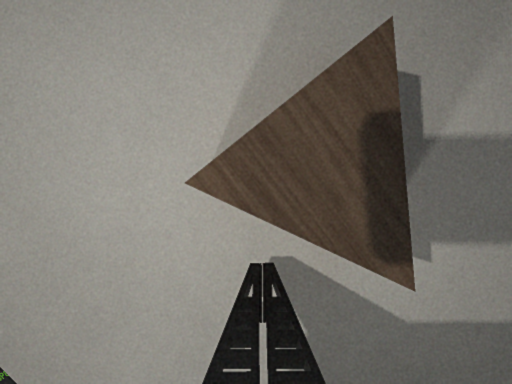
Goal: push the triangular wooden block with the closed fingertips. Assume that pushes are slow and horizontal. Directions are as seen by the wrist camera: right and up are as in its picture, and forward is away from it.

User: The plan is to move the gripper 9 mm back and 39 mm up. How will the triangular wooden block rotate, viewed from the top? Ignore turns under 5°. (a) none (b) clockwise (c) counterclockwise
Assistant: b

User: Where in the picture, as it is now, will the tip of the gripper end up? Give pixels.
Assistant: (263, 162)

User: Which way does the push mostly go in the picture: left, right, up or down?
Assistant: up
